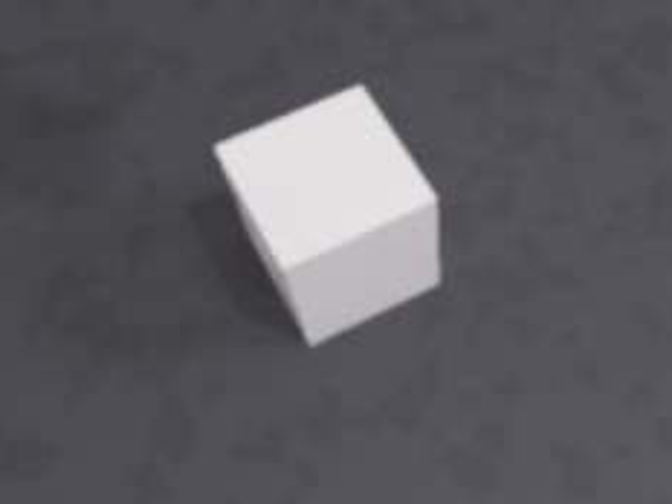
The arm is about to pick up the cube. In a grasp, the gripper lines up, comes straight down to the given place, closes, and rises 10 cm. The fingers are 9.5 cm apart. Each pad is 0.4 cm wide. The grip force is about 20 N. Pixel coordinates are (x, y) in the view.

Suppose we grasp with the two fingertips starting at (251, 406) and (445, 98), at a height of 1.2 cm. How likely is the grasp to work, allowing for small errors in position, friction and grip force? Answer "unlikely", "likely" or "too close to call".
likely
